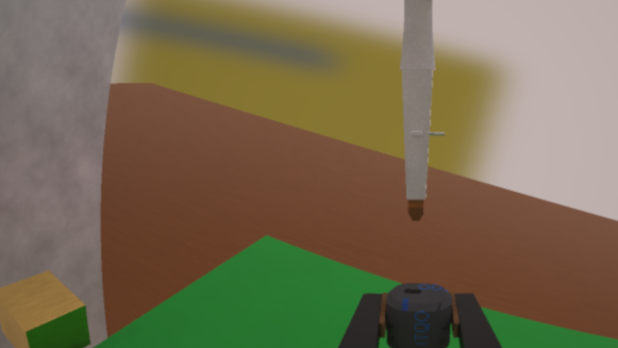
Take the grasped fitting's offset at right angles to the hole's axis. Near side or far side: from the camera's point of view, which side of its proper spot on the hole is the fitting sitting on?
Near side

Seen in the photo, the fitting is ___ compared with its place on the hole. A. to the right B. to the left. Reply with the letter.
A

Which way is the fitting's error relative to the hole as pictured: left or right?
Right

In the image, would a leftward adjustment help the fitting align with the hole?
Yes
